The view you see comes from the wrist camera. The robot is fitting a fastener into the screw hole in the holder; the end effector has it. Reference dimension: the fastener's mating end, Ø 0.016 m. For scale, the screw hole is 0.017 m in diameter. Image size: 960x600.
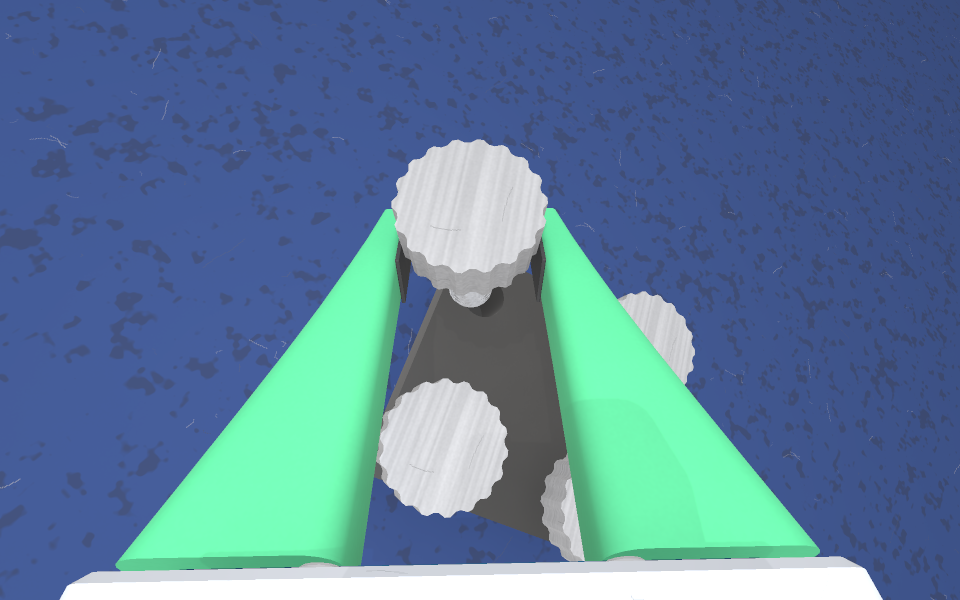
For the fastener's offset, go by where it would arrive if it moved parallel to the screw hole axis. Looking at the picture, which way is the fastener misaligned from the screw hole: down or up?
Down
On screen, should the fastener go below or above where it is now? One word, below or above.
above
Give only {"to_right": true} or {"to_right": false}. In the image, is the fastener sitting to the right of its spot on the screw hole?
{"to_right": false}
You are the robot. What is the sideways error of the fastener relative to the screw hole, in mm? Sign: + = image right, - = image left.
-9 mm
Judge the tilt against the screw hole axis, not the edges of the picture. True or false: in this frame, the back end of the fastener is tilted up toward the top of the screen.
True
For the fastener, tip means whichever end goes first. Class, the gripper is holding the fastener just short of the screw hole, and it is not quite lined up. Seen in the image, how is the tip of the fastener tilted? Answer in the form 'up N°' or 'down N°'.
down 4°
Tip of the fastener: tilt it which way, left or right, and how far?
17° to the left
